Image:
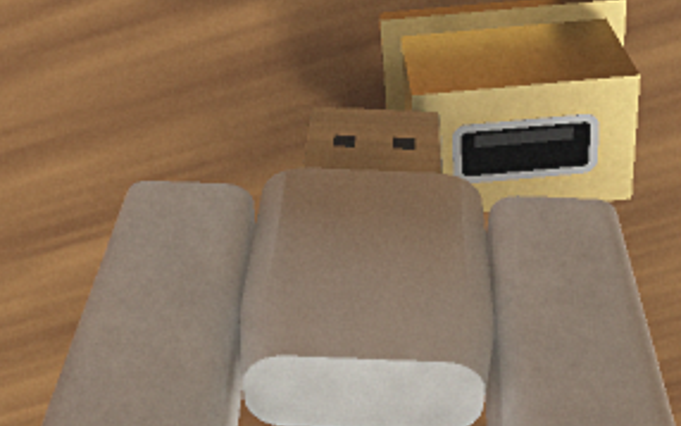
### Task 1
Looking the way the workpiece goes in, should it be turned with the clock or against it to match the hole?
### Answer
Against it
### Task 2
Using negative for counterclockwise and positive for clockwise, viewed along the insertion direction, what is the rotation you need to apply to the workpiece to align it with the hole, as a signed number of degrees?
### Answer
-6°
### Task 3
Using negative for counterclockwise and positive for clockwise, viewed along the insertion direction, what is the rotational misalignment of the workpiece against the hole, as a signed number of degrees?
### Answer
+6°
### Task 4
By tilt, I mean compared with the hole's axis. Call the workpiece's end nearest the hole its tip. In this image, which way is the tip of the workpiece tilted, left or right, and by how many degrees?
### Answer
Right, 5 degrees
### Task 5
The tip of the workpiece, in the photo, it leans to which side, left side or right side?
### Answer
right
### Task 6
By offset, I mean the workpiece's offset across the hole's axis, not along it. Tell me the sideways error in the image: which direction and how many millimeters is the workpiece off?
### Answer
Left, 14 mm
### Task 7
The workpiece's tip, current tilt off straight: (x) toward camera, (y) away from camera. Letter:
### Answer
x
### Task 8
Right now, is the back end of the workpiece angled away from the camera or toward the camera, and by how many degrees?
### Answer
Away from the camera, 2 degrees
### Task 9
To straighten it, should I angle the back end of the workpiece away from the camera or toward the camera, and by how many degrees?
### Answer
Toward the camera, 2 degrees
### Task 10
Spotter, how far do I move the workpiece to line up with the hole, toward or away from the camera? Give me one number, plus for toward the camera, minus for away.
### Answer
-7 mm
